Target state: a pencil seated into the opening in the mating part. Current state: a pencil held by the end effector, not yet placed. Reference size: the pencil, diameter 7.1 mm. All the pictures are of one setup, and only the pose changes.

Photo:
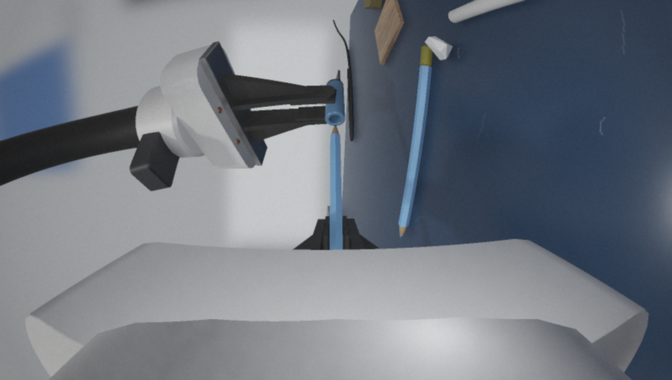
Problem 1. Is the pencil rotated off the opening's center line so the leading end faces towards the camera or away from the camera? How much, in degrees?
0 degrees
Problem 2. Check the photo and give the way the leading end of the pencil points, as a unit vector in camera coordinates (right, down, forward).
[-0.01, -0.86, 0.51]

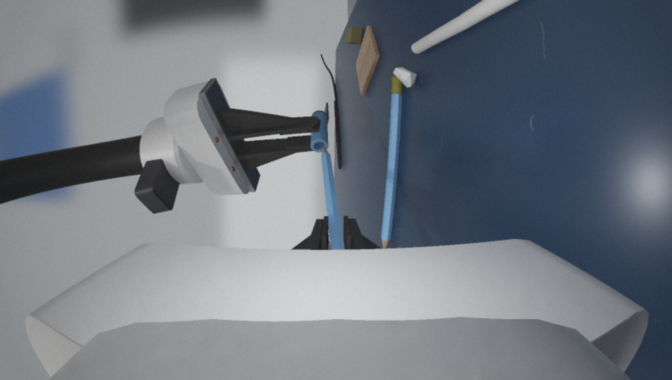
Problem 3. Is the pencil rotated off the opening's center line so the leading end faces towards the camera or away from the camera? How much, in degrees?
away, 10 degrees
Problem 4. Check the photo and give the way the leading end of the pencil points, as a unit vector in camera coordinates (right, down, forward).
[-0.10, -0.67, 0.73]

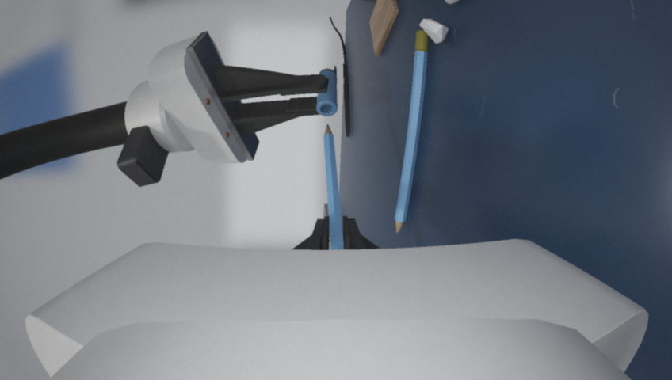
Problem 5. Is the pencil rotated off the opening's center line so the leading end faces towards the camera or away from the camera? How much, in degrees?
0 degrees
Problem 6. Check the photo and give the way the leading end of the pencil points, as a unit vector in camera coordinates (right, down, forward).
[-0.07, -0.86, 0.51]

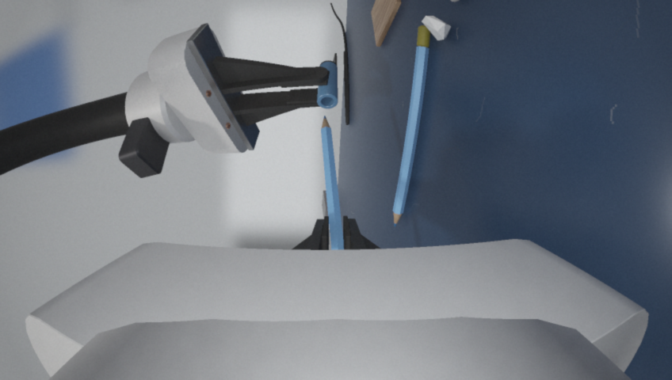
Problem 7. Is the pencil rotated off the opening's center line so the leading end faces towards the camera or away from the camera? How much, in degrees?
towards, 3 degrees
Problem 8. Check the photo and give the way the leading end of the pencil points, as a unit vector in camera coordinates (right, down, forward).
[-0.10, -0.91, 0.40]

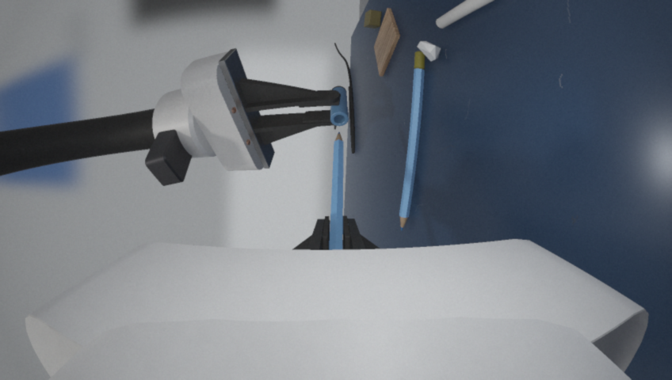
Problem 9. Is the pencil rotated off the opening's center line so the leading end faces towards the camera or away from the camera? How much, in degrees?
0 degrees
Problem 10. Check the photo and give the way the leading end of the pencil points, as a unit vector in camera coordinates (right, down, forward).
[0.03, -0.80, 0.60]

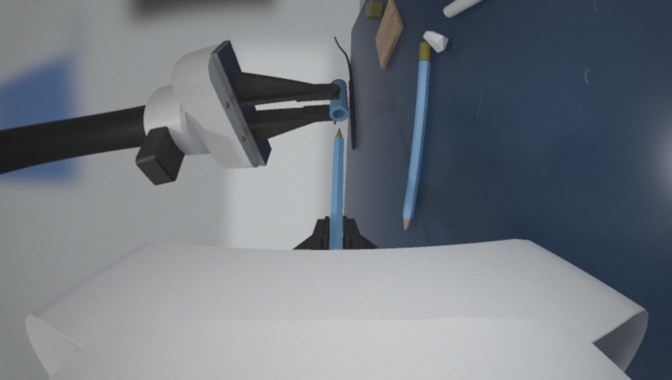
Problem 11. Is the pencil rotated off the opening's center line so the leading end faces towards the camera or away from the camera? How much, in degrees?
towards, 2 degrees
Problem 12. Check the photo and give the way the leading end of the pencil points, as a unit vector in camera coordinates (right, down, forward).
[0.03, -0.83, 0.56]

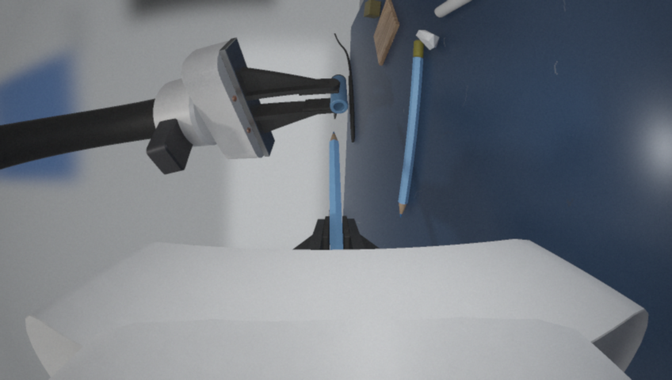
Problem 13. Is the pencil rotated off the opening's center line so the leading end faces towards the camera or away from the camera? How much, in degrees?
away, 2 degrees
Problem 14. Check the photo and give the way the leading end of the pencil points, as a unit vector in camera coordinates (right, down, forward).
[-0.02, -0.80, 0.60]

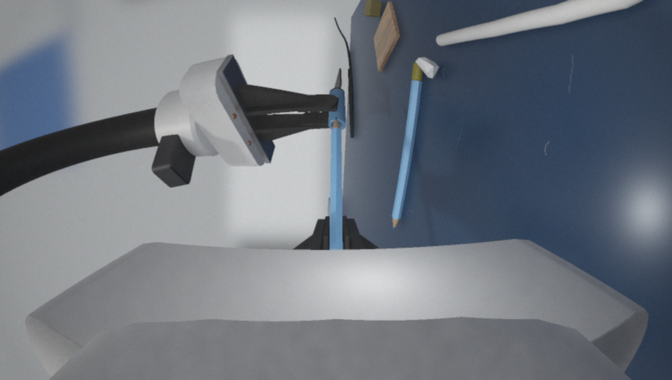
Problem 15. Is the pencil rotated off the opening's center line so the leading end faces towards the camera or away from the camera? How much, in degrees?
towards, 3 degrees
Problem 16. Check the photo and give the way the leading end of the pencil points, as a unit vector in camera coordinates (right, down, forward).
[0.00, -0.90, 0.43]
